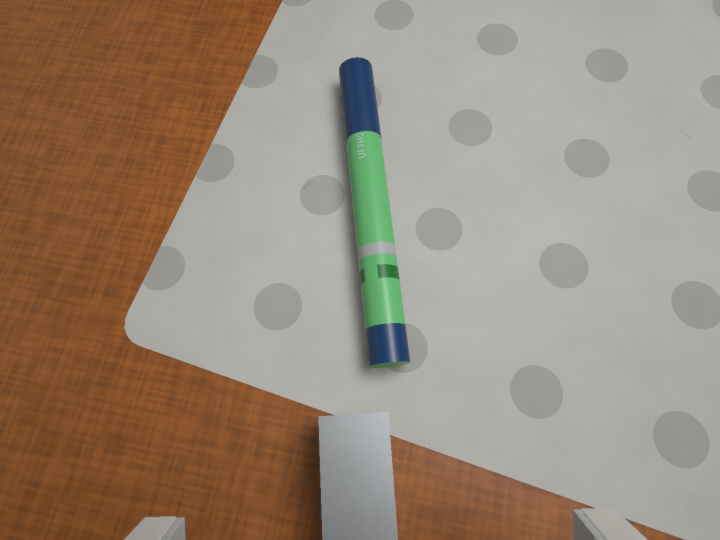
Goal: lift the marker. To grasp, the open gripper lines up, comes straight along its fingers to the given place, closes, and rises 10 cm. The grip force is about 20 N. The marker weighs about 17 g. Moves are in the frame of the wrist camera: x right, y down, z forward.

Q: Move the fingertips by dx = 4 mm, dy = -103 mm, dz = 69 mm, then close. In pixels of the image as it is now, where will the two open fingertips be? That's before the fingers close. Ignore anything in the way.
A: [260, 181] and [503, 173]

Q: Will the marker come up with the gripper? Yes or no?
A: No
